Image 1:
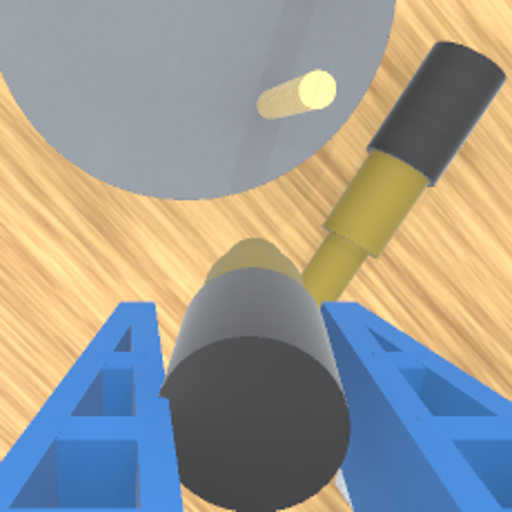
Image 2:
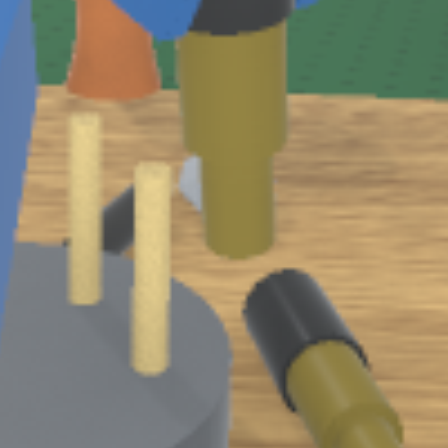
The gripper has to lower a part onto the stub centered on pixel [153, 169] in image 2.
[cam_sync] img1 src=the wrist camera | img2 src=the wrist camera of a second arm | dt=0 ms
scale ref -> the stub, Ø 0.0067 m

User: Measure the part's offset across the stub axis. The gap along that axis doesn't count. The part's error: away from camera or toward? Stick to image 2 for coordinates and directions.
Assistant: Toward the camera.
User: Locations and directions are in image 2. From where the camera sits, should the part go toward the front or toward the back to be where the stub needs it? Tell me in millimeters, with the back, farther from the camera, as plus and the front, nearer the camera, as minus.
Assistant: +30.0 mm
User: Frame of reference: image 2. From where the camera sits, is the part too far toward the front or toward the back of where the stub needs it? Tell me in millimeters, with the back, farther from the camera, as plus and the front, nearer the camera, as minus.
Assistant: -30.0 mm
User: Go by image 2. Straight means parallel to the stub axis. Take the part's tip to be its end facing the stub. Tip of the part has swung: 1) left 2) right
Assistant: 2
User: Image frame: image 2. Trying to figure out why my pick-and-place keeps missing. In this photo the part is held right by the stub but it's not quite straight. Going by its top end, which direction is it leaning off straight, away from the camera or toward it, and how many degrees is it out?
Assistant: Toward the camera, 11°
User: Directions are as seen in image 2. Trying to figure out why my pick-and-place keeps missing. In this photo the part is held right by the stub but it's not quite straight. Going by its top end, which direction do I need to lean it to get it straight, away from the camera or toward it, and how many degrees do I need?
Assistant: Away from the camera, 11°
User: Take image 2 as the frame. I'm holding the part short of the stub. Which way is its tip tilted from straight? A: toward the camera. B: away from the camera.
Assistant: B
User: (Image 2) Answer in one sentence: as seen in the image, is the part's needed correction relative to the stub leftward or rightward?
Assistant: Its needed correction is leftward.
